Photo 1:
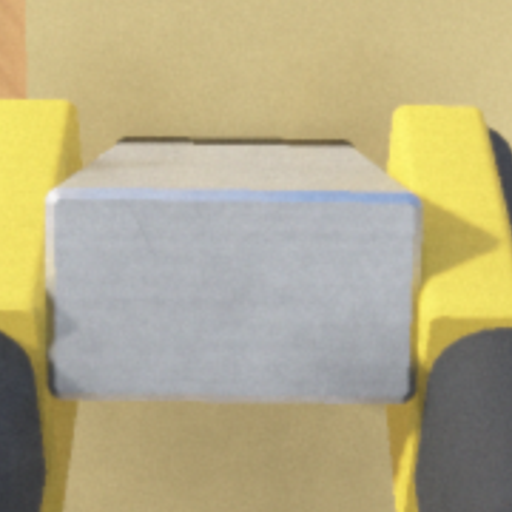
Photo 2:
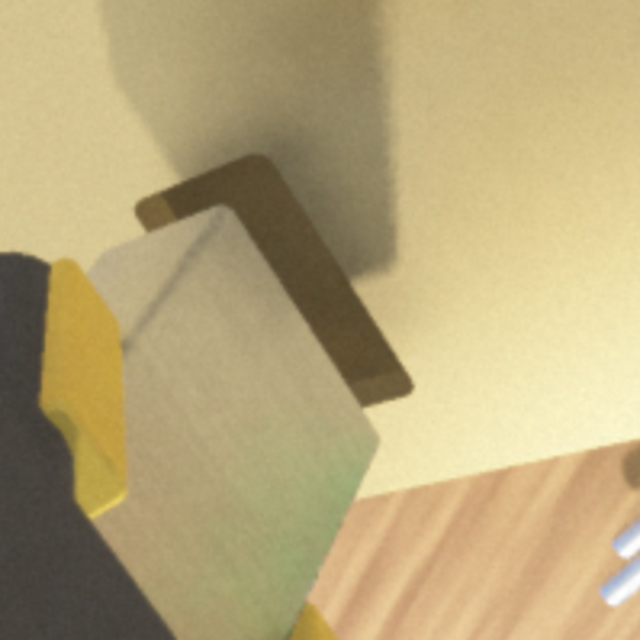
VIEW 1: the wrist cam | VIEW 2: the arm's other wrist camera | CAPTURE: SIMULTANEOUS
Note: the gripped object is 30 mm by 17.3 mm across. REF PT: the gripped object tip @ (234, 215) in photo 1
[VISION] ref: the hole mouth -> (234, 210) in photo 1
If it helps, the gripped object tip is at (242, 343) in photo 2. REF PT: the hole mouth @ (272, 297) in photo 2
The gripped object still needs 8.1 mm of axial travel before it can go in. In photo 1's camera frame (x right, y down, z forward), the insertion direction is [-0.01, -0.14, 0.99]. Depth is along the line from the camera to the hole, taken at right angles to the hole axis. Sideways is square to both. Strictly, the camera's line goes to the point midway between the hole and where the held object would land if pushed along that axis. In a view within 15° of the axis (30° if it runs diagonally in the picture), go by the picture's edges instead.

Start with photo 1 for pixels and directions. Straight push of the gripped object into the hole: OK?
Yes. It's lined up and straight, so push it straight in.
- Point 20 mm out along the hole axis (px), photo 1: (233, 229)
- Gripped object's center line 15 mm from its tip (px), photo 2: (184, 437)
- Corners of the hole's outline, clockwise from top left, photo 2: (127, 204), (264, 147), (421, 393), (279, 430)
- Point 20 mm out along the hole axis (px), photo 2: (198, 416)
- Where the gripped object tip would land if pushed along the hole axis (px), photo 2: (270, 298)
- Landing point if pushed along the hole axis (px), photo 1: (234, 208)
